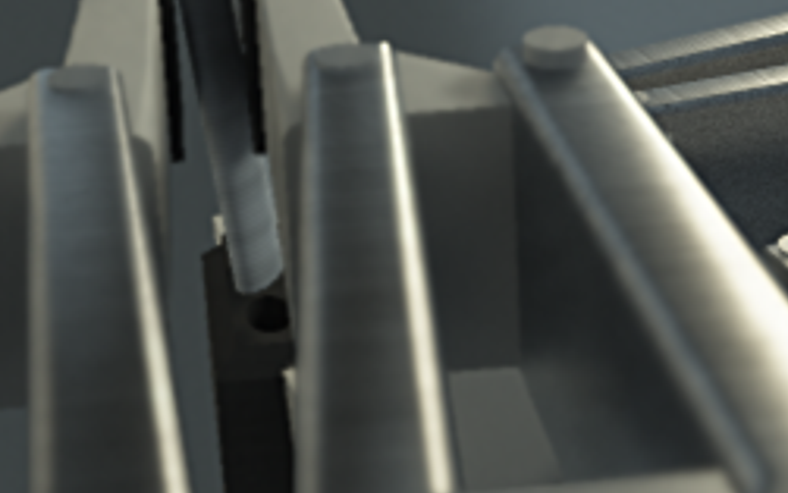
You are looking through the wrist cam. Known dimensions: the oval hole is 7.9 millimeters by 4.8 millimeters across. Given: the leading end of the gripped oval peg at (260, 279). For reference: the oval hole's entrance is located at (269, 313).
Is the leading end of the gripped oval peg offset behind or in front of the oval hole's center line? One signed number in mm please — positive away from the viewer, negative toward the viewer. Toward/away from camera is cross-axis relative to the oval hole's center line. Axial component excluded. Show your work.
Leading end at (260, 279), oval hole at (269, 313)
Gap along the axis ≈ 3.3 mm
Pushed straight in, it lands at (262, 308)
Its miss has a component of 5.6 px away from the viewer
Scale that way ≈ 4.77 px/mm
Offset = 5.6 / 4.77 = 1.2 mm
So: 1.2

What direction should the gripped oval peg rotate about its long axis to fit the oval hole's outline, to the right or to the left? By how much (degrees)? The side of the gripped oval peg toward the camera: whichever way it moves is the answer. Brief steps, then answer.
Across its leading end, its midline runs from (247, 277) to (274, 280)
Matched to the oval hole, that would run from (245, 282) to (275, 275)
So it's rolled about 32° to the left
So: 32° right

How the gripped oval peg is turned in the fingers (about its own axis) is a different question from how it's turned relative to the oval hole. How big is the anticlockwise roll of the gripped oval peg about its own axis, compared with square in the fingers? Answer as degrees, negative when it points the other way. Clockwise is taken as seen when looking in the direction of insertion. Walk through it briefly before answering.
Across its leading end, its midline runs from (247, 277) to (274, 280)
Square in the fingers, that would run from (245, 281) to (275, 276)
So it's rolled about 30° clockwise
So: -30

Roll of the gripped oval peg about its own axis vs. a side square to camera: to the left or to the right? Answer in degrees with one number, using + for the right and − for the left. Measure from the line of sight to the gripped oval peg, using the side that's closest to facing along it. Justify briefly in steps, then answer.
Across its leading end, its midline runs from (247, 277) to (274, 280)
Square to the camera, that would run from (245, 282) to (275, 275)
So it's rolled about 32° to the left
So: -32
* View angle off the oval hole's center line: 62°
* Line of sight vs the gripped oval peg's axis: 63°
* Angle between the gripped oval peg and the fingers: 91°
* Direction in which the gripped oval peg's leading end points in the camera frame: [0.18, 0.96, 0.23]
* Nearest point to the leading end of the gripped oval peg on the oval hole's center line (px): (267, 283)
